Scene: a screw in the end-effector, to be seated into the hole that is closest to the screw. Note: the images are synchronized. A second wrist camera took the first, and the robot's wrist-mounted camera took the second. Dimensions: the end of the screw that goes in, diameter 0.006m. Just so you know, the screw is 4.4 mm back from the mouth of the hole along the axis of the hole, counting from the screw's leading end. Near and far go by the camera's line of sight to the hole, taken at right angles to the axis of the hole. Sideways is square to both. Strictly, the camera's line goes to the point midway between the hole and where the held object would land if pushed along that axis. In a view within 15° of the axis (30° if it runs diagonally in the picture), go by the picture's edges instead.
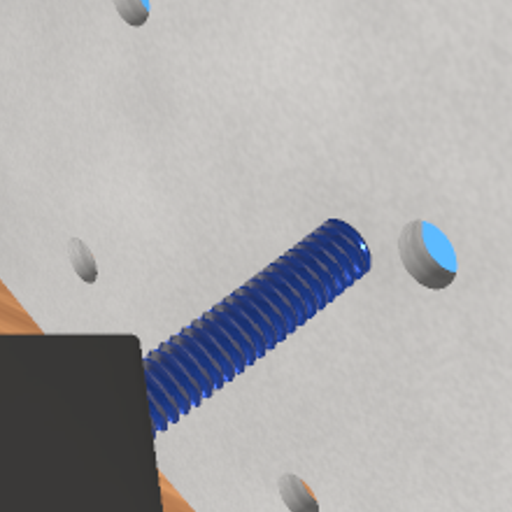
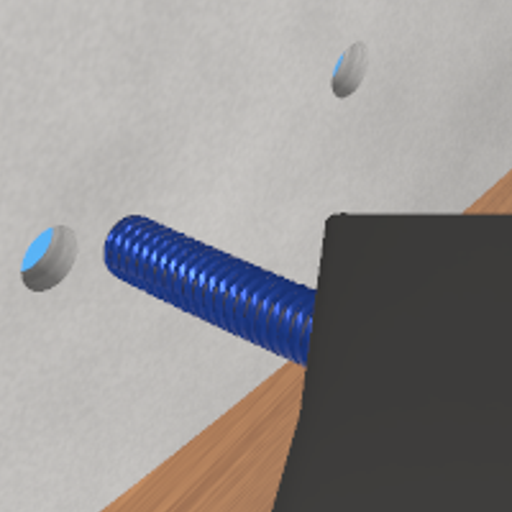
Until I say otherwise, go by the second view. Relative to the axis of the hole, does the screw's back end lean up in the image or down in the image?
up
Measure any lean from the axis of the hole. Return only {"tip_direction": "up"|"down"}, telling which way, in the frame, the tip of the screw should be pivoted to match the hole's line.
{"tip_direction": "up"}
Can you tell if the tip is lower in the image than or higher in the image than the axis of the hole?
higher
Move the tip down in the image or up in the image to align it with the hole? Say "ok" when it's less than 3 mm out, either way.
down
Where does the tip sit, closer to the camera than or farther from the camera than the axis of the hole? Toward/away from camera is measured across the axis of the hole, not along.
farther
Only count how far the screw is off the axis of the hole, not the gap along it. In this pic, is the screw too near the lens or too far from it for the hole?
Too far
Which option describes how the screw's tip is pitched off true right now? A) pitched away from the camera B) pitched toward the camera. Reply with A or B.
A
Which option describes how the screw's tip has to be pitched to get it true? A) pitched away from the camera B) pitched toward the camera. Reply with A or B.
B
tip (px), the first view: [348, 245]
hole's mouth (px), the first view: [427, 255]
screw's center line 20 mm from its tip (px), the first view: [170, 381]
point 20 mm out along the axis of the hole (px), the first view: [260, 361]
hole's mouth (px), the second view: [50, 258]
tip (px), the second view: [128, 246]
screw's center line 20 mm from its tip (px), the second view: [300, 324]
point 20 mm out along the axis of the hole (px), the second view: [222, 376]
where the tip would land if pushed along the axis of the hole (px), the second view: [93, 223]
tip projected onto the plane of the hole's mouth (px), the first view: [381, 225]
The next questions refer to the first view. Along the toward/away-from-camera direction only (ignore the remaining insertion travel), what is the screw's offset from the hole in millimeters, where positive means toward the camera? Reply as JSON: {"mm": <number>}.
{"mm": -3.0}
